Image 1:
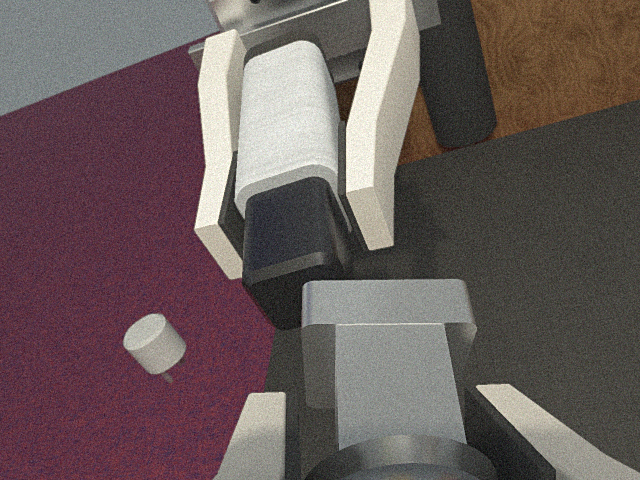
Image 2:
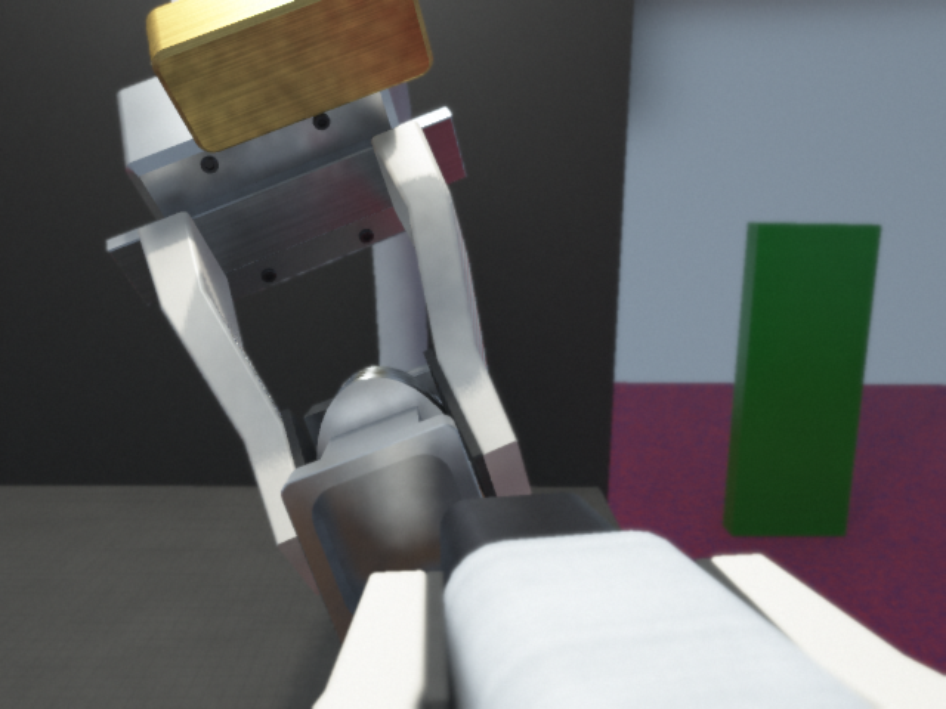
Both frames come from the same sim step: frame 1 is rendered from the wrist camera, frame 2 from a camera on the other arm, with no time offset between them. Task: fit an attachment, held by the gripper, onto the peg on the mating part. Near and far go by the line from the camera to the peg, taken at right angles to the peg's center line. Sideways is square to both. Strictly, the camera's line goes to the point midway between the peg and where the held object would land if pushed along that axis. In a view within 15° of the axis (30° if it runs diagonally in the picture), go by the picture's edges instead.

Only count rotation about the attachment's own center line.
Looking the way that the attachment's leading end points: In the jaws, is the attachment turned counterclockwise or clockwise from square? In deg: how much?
Counterclockwise, 2°
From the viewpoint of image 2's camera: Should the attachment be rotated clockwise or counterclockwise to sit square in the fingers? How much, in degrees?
Counterclockwise, 2°
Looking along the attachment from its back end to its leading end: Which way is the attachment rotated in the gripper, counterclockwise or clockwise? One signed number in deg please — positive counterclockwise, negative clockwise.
2
